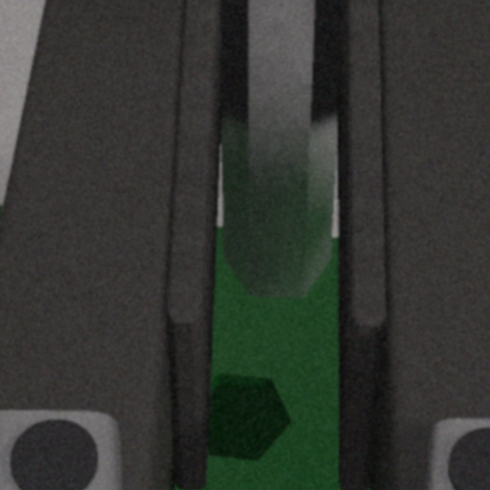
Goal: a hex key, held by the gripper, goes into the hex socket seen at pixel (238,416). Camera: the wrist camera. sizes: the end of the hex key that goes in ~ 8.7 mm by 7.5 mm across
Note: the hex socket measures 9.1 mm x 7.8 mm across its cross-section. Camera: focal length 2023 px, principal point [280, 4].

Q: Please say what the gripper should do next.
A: Tilt the hex key's tail end 2 degrees left, pivoting on its bottom. Twist it 7 degrees clockwise, as seen from its tail end. Move the hex key 4.0 mm left and 5.8 mm closer to the camera. Then slide it straight in.
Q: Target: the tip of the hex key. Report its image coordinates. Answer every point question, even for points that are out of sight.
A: [276, 261]
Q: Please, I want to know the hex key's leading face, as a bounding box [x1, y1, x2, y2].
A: [233, 228, 320, 295]
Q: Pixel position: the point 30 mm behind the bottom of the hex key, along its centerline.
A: [281, 12]
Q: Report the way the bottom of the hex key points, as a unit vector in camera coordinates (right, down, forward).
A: [-0.01, 0.67, 0.74]
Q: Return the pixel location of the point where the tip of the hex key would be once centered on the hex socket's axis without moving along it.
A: [230, 326]
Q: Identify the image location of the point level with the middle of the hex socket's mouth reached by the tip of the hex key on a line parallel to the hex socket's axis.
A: [281, 352]
